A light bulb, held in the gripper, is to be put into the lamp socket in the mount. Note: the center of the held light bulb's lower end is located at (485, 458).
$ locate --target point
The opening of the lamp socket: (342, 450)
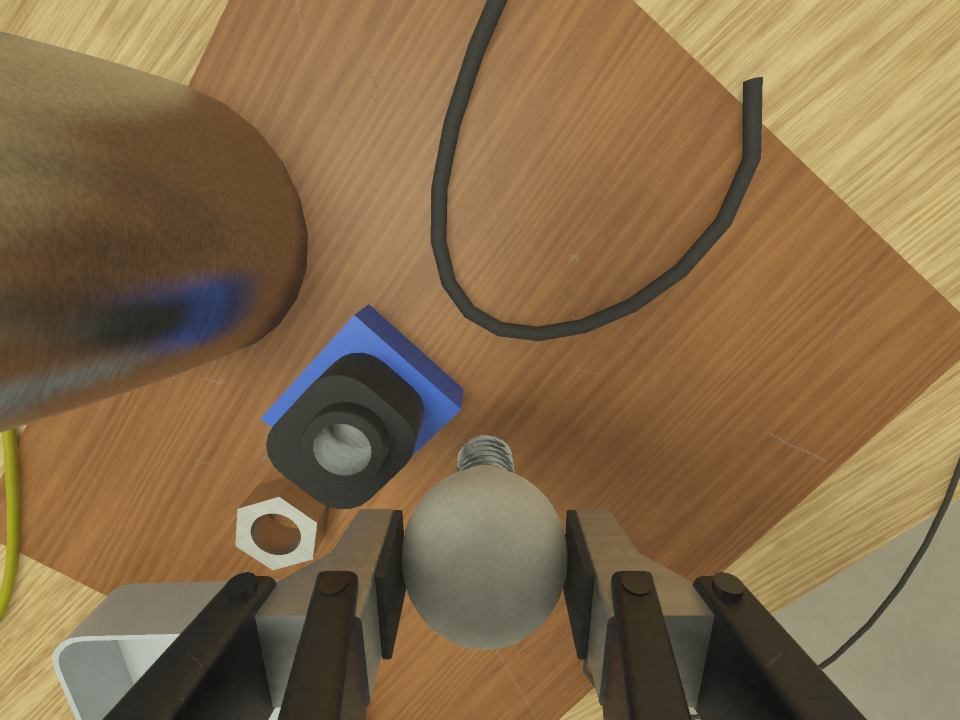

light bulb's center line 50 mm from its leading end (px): (484, 595)
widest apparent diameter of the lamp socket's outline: 59 px
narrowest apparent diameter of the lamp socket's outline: 50 px
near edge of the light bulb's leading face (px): (493, 436)
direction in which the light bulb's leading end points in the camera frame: [0.01, -0.32, 0.95]
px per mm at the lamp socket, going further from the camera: 2.9
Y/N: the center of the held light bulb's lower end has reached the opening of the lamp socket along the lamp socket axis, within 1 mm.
yes
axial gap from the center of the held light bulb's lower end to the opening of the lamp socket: 0 mm
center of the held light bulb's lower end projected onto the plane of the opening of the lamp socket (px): (485, 457)
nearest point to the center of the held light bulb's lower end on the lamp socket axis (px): (341, 450)
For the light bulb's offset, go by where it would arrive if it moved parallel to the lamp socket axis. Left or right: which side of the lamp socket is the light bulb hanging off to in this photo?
right
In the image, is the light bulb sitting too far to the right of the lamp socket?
Yes
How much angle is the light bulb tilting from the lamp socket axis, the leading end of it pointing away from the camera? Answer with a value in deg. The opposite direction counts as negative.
-1.4
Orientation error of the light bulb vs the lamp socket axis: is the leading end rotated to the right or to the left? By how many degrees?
0.0°
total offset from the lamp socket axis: 43 mm
